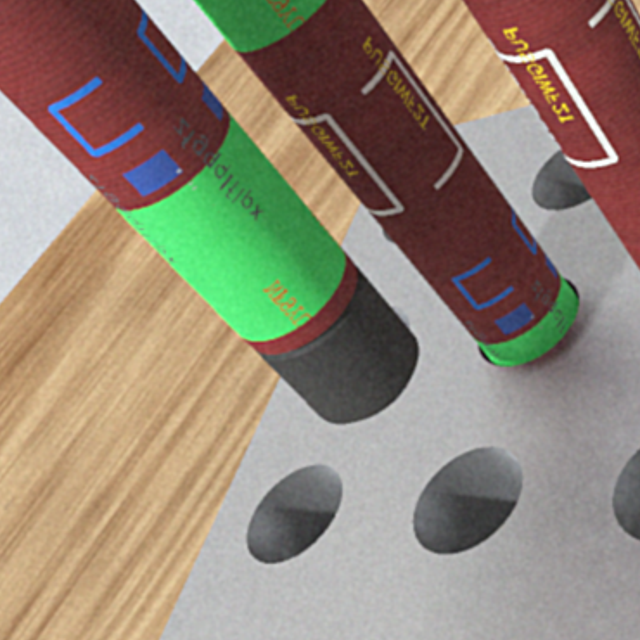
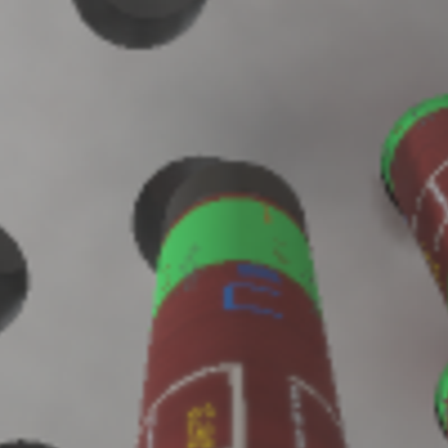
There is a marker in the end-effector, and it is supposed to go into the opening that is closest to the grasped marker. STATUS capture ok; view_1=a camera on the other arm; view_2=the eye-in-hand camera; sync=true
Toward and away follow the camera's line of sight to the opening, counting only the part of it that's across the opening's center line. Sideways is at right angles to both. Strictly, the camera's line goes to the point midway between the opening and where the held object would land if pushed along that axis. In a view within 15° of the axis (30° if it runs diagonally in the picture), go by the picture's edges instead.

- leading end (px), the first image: (370, 379)
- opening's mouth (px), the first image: (467, 499)
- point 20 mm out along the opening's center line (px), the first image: (371, 400)
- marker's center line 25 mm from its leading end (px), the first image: (234, 228)
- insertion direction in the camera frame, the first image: [0.47, 0.58, 0.66]
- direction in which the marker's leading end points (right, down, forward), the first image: [0.44, 0.58, 0.69]
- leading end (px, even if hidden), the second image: (234, 226)
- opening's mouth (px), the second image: (200, 223)
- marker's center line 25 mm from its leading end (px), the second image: (236, 304)
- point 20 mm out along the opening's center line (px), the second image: (198, 268)
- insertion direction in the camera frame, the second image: [0.13, -0.24, 0.96]
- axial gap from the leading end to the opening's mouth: 18.7 mm
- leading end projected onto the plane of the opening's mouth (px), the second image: (233, 188)
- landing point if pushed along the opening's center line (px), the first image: (457, 471)
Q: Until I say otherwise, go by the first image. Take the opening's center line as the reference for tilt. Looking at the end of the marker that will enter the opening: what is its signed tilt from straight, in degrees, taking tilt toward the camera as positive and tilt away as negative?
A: -2°
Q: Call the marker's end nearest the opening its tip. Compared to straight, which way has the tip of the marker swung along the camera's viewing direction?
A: Away from the camera
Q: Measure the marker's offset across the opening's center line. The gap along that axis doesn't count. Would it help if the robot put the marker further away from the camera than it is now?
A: No
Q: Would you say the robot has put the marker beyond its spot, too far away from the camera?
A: Yes
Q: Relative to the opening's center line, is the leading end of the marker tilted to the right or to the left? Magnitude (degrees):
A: 1° left
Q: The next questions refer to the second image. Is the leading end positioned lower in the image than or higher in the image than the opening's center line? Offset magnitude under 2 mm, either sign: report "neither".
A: higher
